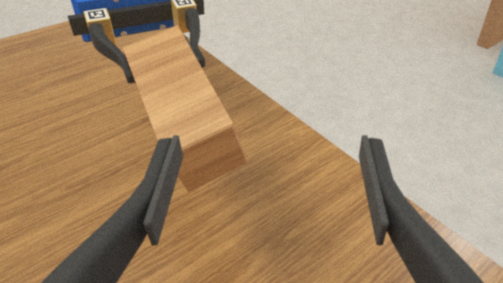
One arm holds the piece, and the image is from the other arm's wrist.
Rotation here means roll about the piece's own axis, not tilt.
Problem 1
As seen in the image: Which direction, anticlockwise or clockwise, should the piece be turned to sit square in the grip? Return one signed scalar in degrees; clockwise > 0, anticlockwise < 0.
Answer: 14.8

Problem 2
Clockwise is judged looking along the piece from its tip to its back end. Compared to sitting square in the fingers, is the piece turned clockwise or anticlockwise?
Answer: anticlockwise

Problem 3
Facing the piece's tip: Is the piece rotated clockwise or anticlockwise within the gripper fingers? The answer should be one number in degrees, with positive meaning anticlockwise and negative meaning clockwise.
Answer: 14.8
